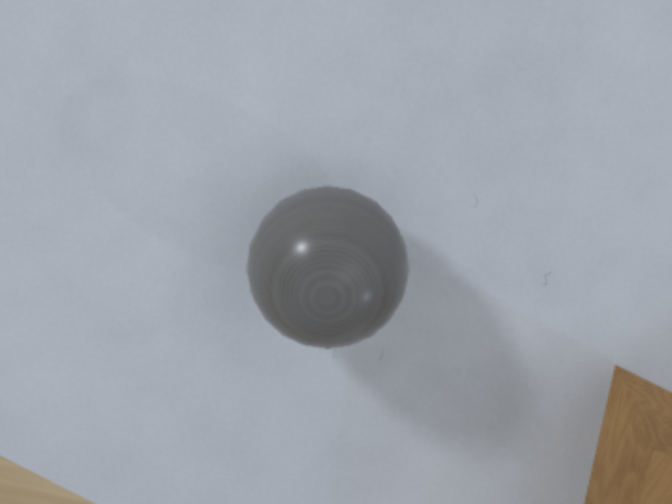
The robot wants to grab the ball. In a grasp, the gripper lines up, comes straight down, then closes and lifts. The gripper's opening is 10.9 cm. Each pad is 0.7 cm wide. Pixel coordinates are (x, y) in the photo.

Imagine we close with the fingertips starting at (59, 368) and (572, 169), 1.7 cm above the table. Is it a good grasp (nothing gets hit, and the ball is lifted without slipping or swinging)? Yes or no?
Yes
